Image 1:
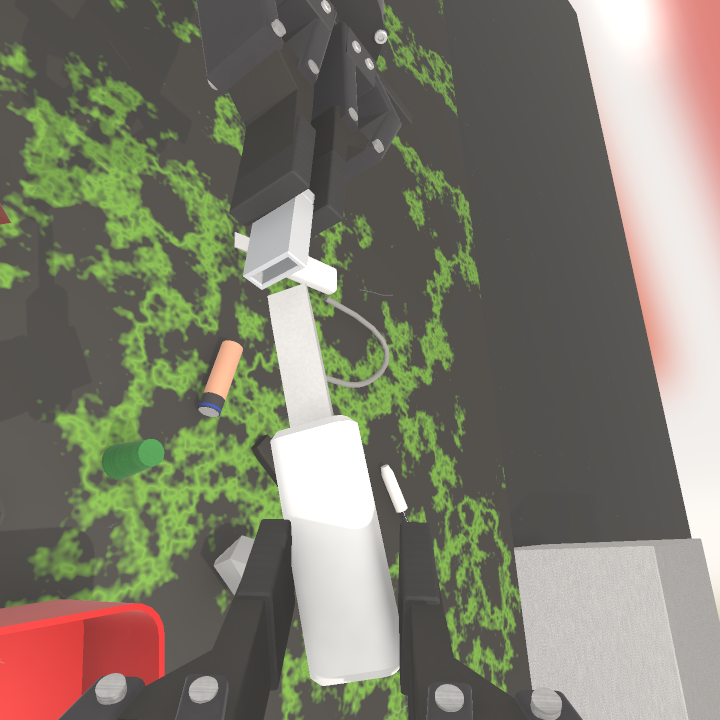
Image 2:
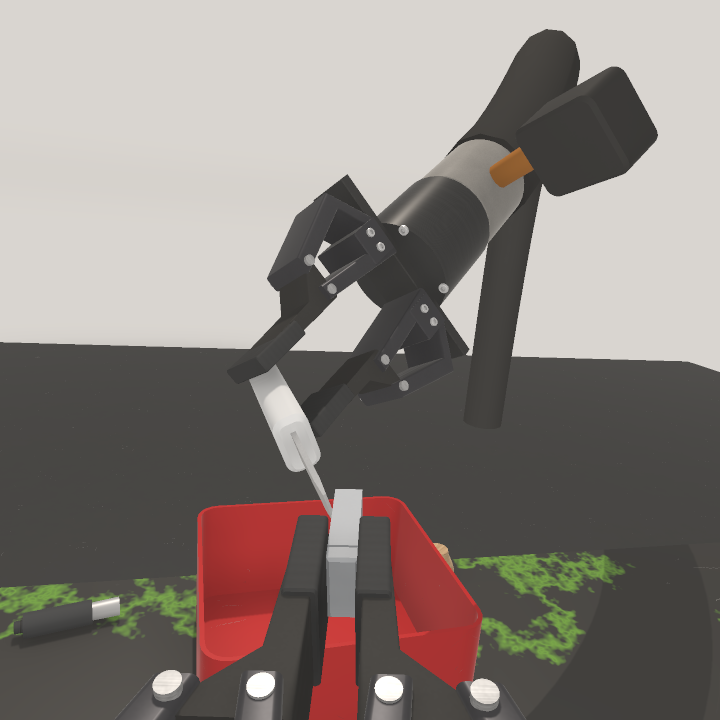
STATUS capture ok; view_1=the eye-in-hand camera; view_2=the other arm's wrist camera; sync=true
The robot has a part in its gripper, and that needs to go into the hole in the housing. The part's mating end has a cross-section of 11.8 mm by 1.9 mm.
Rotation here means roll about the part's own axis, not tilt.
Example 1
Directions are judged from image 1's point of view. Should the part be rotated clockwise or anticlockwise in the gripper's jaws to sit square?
Clockwise
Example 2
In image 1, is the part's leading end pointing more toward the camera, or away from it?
Away
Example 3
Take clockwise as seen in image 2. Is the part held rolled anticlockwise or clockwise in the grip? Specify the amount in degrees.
17° clockwise
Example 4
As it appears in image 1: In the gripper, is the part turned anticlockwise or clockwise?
Anticlockwise
